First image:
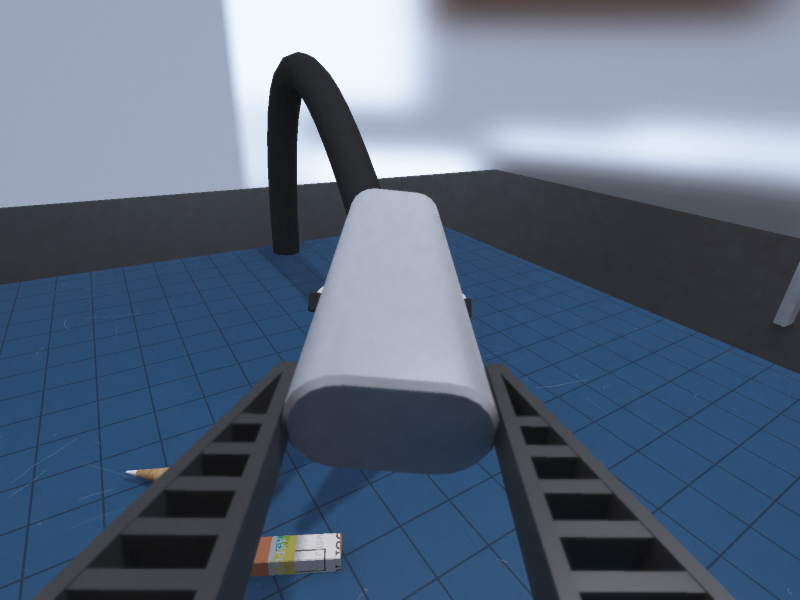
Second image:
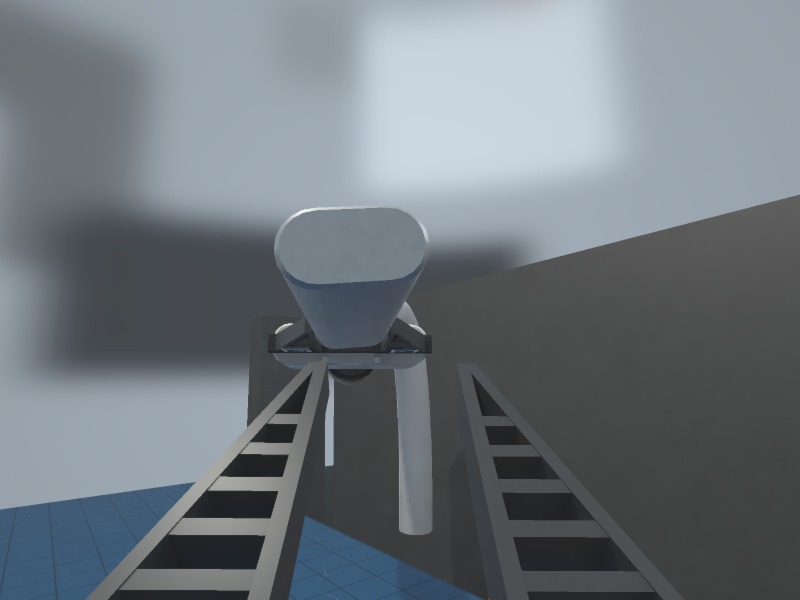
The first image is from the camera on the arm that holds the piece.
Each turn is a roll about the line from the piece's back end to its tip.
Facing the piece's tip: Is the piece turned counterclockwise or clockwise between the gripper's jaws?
counterclockwise

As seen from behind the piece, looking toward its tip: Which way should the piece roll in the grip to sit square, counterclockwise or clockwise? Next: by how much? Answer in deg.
counterclockwise, 5 degrees

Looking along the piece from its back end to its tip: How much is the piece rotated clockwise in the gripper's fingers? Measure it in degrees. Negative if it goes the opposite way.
+5
